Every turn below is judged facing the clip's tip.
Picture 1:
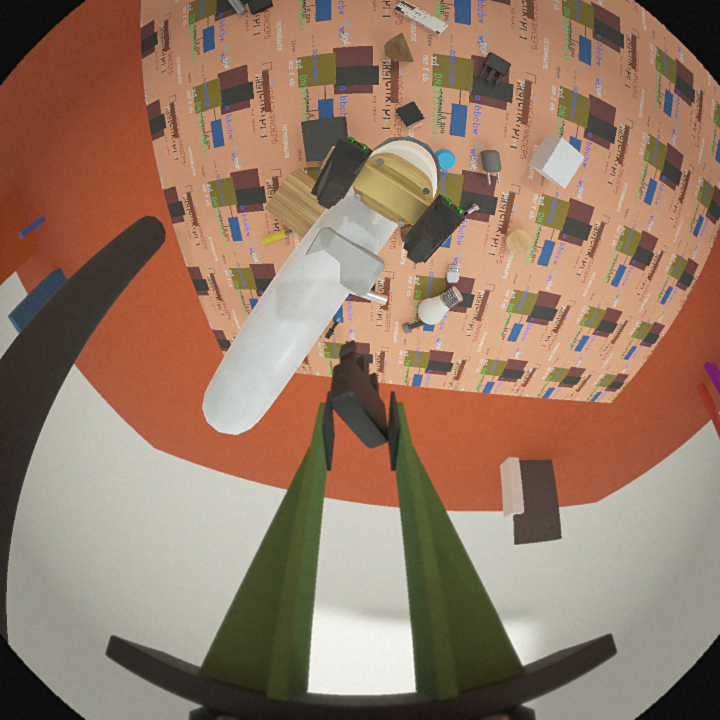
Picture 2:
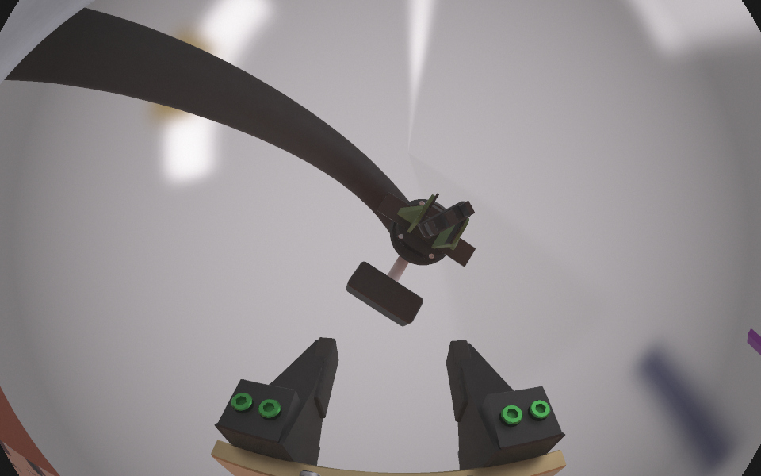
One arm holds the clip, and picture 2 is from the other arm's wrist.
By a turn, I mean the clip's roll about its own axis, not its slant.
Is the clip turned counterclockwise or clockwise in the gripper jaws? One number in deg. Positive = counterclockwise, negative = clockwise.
-29.6
